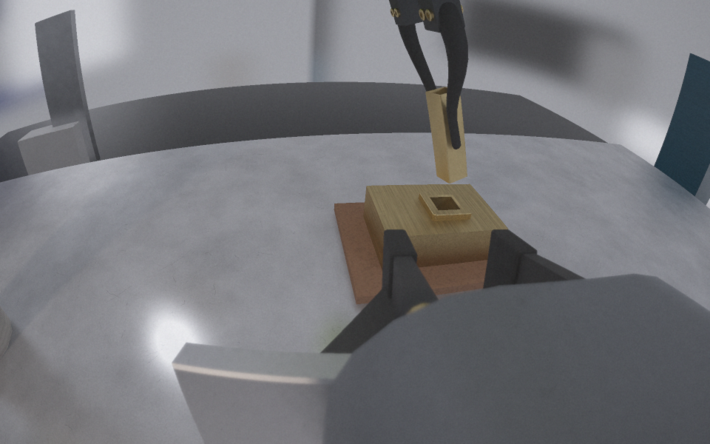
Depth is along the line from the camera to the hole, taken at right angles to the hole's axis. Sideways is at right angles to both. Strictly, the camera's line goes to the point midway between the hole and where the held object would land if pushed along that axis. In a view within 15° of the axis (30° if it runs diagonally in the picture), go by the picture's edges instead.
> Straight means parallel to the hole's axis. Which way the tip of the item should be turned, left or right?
It should be turned to the left.
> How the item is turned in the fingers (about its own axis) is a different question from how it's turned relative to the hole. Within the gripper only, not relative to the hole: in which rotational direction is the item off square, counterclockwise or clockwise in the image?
Counterclockwise
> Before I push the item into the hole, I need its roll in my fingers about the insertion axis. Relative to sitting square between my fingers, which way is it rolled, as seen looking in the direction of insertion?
Counterclockwise
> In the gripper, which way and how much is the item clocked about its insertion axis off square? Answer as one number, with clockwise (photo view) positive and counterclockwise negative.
-12.7°
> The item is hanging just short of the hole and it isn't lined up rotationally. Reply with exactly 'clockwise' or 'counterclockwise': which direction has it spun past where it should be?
counterclockwise
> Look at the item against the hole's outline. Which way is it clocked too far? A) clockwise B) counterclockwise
B
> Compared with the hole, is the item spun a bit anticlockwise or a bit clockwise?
anticlockwise
